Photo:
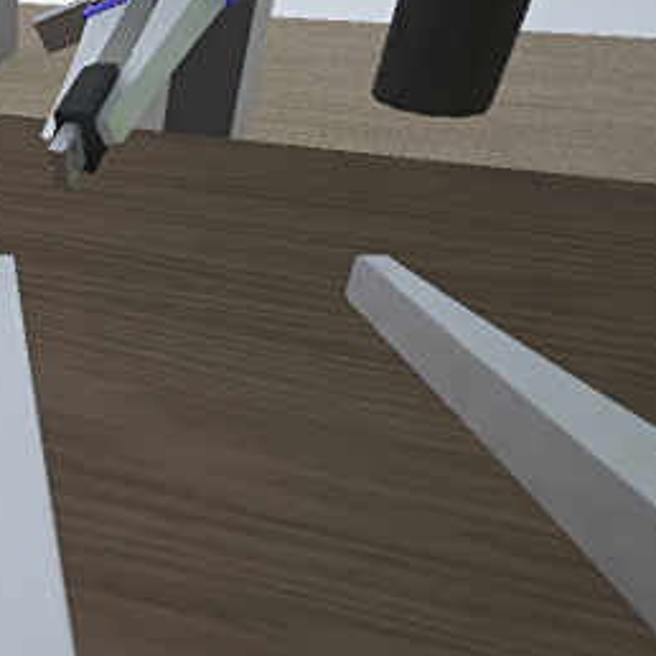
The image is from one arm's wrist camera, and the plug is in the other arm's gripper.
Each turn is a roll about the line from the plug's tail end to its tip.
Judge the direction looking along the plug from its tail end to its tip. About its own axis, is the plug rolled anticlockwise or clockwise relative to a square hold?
anticlockwise
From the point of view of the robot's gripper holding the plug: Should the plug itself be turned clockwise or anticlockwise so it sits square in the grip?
clockwise
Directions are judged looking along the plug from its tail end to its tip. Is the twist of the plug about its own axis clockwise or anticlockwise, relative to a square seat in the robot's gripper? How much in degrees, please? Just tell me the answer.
anticlockwise, 19°
